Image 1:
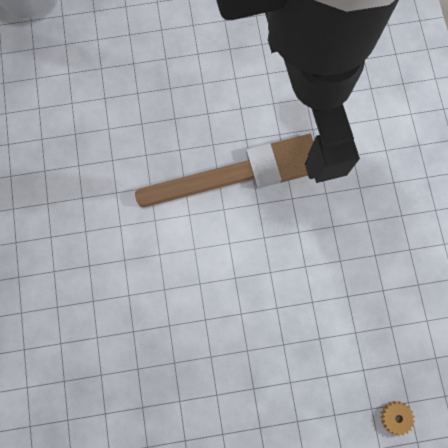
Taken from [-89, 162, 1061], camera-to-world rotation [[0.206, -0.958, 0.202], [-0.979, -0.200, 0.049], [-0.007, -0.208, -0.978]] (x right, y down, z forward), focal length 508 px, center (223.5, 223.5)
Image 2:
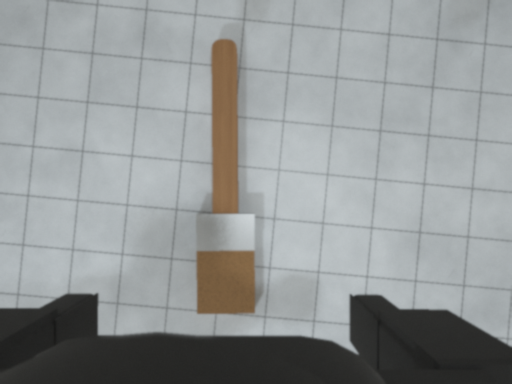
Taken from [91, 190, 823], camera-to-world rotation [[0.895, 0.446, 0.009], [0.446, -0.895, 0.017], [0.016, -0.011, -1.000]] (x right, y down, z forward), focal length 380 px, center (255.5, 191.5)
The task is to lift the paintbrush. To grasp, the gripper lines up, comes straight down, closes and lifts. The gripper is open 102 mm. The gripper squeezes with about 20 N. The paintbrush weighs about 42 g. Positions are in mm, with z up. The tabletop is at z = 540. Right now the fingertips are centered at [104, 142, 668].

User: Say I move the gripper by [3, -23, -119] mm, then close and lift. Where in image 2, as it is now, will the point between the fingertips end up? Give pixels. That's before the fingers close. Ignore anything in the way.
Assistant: [224, 294]

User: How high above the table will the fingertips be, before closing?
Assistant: 9 mm

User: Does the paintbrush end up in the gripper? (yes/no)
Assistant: yes
